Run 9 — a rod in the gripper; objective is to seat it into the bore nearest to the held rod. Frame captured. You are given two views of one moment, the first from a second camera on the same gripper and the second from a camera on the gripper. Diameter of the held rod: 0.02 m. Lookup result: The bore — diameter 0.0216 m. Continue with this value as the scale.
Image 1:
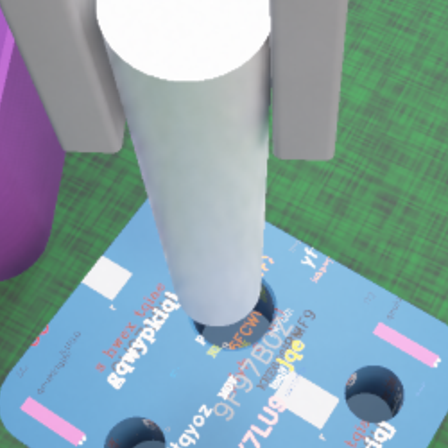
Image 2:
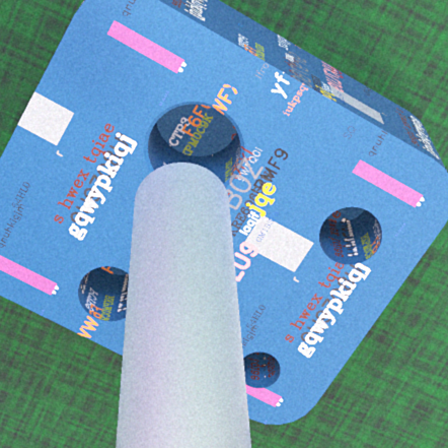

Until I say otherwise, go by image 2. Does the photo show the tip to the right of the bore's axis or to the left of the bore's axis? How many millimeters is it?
left, 1.2 mm

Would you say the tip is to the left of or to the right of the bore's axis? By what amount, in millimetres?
left, 1.2 mm

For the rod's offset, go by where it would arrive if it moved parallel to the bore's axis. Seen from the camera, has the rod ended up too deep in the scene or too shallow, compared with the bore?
Too deep

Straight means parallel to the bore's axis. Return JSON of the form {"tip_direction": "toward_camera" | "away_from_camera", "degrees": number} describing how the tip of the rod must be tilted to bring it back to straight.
{"tip_direction": "away_from_camera", "degrees": 5}

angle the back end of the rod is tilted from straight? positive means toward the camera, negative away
-5°

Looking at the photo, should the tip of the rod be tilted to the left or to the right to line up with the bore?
To the right.

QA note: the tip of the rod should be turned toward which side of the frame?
Right
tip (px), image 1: (217, 284)
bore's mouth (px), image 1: (232, 308)
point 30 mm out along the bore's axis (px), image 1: (224, 261)
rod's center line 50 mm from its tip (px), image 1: (208, 201)
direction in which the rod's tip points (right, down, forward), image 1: [-0.06, 0.29, 0.95]
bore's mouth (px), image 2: (194, 150)
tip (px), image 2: (181, 205)
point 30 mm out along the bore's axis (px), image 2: (188, 198)
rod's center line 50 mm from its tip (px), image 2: (183, 342)
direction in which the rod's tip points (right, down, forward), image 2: [-0.05, -0.50, 0.87]
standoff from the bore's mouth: 24.7 mm
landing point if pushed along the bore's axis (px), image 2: (187, 165)
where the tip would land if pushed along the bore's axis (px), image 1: (225, 321)
